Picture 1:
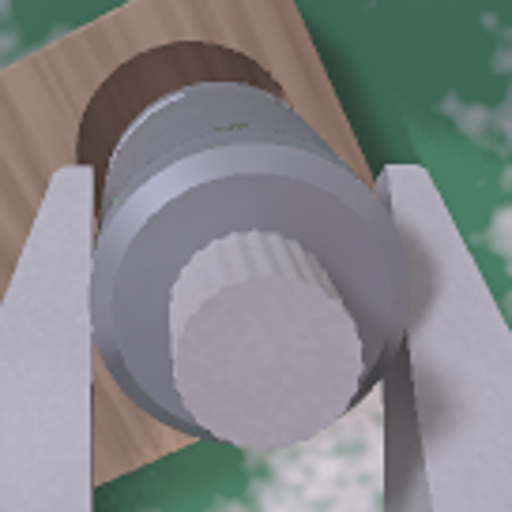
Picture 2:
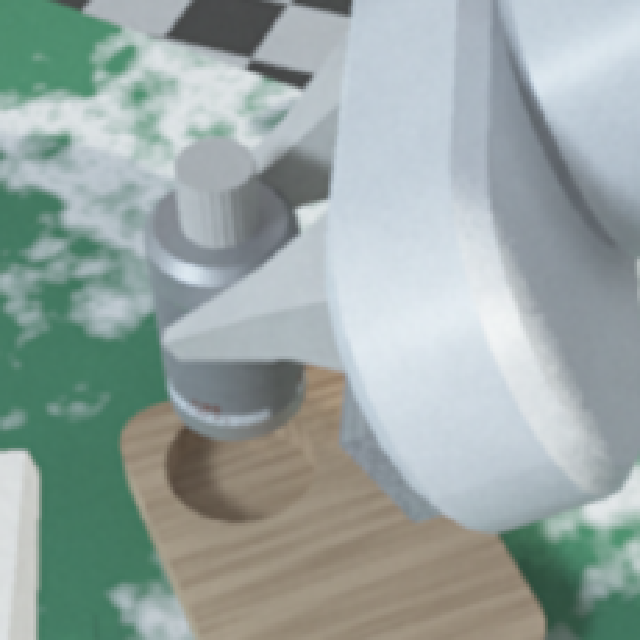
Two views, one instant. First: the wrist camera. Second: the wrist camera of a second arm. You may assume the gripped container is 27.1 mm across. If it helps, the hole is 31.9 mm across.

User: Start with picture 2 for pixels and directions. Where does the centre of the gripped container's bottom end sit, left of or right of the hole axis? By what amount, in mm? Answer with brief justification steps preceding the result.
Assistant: Leading end at [239, 393], hole at [240, 461]
Gap along the axis ≈ 18.5 mm
Pushed straight in, it lands at [244, 453]
Its miss has a component of 4.8 px right
Scale that way ≈ 4.8 px/mm
Offset = 4.8 / 4.8 = 1.0 mm
Final answer: Right, 1.0 mm
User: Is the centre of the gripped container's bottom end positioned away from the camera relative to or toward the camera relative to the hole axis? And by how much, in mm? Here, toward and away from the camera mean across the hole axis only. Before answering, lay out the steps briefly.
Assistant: Leading end at [239, 393], hole at [240, 461]
Gap along the axis ≈ 18.5 mm
Pushed straight in, it lands at [244, 453]
Its miss has a component of 7.4 px away from the camera
Scale that way ≈ 3.7 px/mm
Offset = 7.4 / 3.7 = 2.0 mm
Final answer: Away, 2.0 mm
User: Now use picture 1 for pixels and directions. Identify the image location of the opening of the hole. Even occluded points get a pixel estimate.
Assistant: [188, 156]
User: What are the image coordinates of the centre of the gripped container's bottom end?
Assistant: [215, 189]
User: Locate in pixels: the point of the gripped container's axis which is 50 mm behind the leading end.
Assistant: [257, 331]
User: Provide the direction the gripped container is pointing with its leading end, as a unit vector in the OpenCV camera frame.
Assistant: [0.03, -0.31, 0.95]
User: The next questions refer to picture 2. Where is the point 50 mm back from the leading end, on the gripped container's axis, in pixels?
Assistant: [217, 196]
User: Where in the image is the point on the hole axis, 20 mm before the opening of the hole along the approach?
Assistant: [234, 396]
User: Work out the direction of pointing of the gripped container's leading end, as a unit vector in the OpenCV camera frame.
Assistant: [0.02, 0.53, 0.85]
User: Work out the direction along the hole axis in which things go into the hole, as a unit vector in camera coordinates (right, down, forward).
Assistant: [0.02, 0.55, 0.83]
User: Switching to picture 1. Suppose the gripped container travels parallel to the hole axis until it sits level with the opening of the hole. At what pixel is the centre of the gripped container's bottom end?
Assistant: [203, 160]
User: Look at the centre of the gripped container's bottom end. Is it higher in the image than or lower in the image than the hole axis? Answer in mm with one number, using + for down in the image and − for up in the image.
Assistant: 0.6
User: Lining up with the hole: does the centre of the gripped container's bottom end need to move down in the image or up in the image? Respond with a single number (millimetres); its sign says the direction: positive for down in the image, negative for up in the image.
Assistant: -0.6
